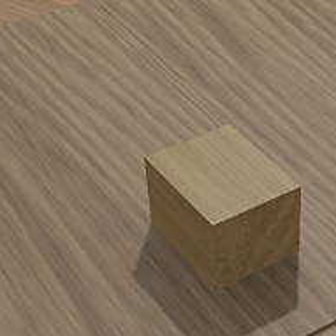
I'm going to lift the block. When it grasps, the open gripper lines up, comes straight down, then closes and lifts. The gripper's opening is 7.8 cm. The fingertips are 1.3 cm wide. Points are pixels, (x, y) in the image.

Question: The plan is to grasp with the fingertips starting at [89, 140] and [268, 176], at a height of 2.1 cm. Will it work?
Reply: No.
